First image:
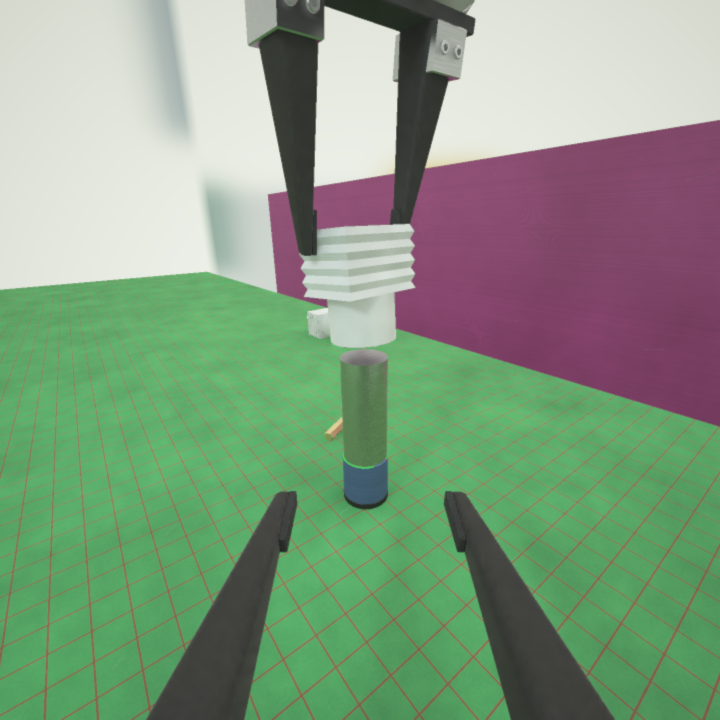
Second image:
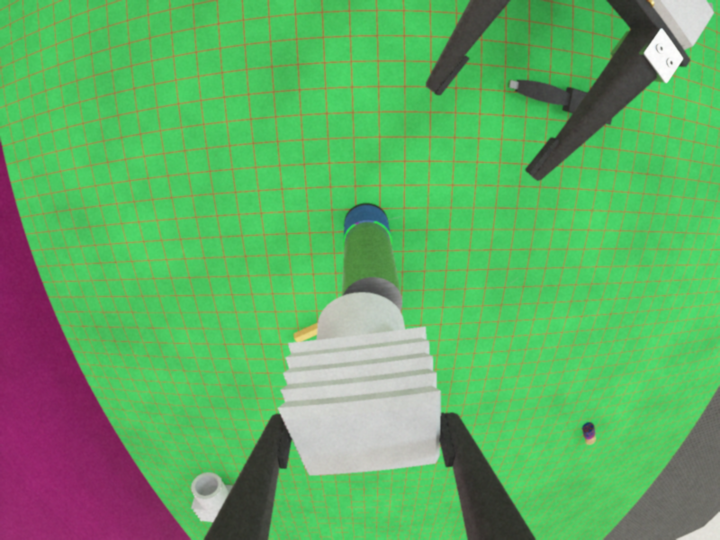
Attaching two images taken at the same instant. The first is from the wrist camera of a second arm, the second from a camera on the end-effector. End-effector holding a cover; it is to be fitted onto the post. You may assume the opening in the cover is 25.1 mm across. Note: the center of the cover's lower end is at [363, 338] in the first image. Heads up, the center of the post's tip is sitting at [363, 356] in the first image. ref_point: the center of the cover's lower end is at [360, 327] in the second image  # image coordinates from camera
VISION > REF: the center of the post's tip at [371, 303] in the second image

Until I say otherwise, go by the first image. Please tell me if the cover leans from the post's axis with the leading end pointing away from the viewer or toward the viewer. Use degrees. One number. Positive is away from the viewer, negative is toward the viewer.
-2

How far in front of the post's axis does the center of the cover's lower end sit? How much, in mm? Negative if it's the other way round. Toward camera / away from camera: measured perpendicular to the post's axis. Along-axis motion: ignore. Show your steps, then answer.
The first image: leading end at [363, 338], post at [363, 356]
The second image: leading end at [360, 327], post at [371, 303]
Let g be the gap along the axis, d the offset away from the first image's camera, and s the offset to the right in the first image
s ≈ 0.0 mm
In the first image it looks 9.3 mm out along the axis: 0.94 g + 0.34 d = 9.3
In the second image it looks -4.9 mm across the axis (right is positive): -0.64 d - 0.77 s = -4.9
Solving: g = 7.1 mm, d = 7.7 mm
=> -7.7

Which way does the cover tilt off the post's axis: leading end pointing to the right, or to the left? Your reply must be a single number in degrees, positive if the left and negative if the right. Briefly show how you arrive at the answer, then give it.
Leading end at [363, 338]
50 mm back along its center line: [356, 237]
If it were straight, that would be at [361, 237]
The difference has a component of 5.1 px to the left
At about 2.12 px/mm, that's 5.1 / 2.12 = 2.4 mm
Its tail end leans asin(2.4 / 50) = 3° that way, so its leading end points to the right
=> -3
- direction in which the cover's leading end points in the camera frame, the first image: [0.07, 0.95, 0.31]
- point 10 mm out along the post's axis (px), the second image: [372, 318]
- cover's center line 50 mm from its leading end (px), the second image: [365, 433]
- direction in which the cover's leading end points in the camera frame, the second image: [-0.02, -0.54, 0.84]
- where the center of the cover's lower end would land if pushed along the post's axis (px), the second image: [360, 316]
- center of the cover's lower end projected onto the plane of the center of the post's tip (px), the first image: [363, 351]

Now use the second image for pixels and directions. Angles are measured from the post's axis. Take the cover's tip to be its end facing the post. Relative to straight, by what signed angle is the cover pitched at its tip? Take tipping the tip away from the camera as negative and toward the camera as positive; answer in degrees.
+4°

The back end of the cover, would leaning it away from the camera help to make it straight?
No

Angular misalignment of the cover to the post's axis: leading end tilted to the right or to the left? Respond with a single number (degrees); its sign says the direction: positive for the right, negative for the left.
-1
